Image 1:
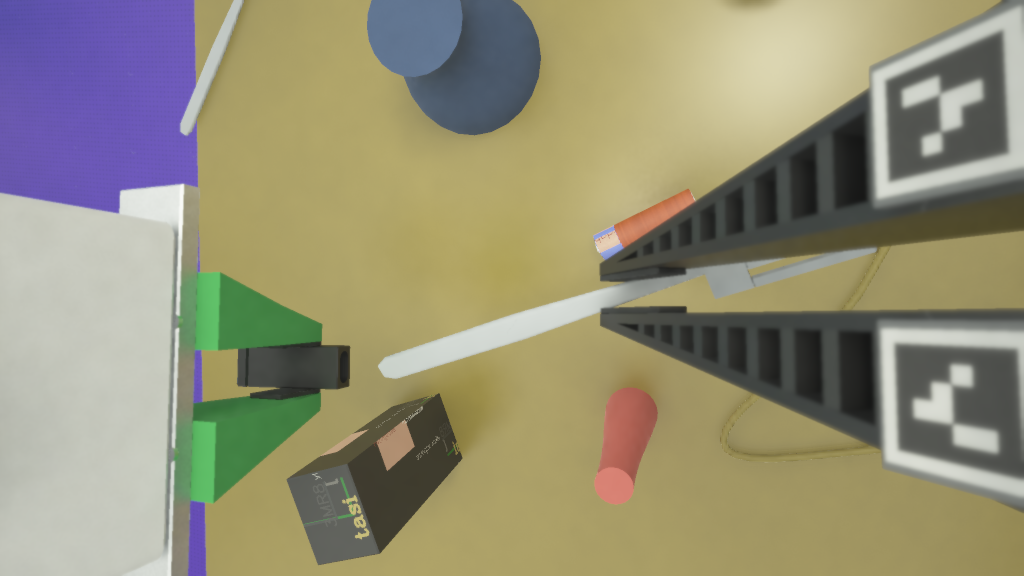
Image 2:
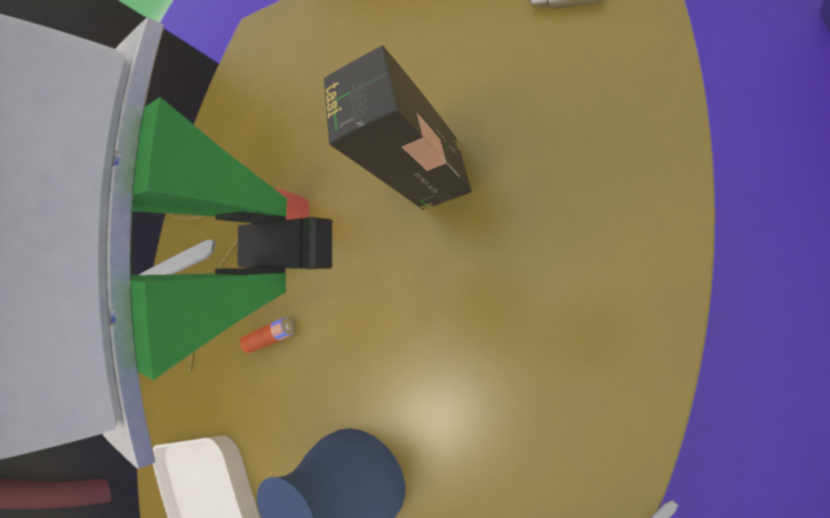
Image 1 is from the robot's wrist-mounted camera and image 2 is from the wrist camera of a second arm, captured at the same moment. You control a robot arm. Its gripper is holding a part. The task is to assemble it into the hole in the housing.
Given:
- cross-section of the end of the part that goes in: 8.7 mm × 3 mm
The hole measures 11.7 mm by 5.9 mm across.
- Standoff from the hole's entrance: 17.7 mm
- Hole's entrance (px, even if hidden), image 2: [247, 246]
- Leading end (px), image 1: [382, 370]

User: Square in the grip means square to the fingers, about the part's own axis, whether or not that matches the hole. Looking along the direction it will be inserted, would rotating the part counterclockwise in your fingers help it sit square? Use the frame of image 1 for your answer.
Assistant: No

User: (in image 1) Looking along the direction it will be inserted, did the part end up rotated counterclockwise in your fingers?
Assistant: Yes
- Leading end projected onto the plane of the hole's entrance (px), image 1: [336, 369]

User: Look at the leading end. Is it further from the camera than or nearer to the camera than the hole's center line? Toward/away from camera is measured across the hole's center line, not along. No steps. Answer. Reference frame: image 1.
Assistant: Nearer

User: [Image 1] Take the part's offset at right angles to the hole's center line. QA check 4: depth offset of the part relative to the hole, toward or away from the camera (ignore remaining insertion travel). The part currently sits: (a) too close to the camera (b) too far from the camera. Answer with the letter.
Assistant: a

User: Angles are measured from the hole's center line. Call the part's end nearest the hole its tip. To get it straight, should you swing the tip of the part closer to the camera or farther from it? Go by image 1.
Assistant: closer

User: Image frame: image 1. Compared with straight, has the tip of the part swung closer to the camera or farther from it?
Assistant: farther
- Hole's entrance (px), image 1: [344, 367]
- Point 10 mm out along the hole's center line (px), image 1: [369, 367]
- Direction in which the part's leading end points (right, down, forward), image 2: [0.93, -0.28, -0.24]
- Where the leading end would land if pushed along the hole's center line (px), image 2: [235, 244]
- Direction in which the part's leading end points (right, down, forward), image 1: [-0.85, 0.30, 0.44]

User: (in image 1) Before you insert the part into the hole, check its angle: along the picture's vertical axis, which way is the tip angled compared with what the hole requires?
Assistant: Down

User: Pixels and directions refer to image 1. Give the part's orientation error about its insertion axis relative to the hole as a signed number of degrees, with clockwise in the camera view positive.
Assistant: -27°
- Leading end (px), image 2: [213, 246]
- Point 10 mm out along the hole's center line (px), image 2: [234, 247]
